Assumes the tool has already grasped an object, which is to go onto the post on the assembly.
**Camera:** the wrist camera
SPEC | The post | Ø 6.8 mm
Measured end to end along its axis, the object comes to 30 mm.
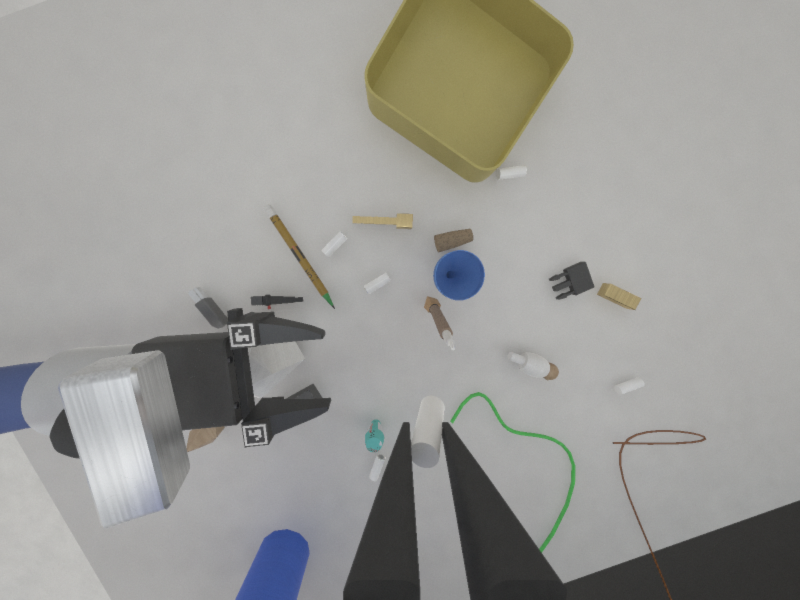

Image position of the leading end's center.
(432, 405)
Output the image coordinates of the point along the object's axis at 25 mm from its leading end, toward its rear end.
(425, 445)
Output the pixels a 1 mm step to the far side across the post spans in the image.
1.3
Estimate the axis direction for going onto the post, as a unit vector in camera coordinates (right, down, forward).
[0.00, -0.24, 0.97]
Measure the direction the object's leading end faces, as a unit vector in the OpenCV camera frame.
[0.23, -0.24, 0.94]
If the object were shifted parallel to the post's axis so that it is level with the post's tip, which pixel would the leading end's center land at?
(422, 354)
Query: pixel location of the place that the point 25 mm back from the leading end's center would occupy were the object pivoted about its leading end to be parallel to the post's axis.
(440, 446)
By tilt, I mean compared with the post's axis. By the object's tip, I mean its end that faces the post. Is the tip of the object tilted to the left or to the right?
The tip is tilted to the right.
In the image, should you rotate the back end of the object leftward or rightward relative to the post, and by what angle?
Rightward, 13°
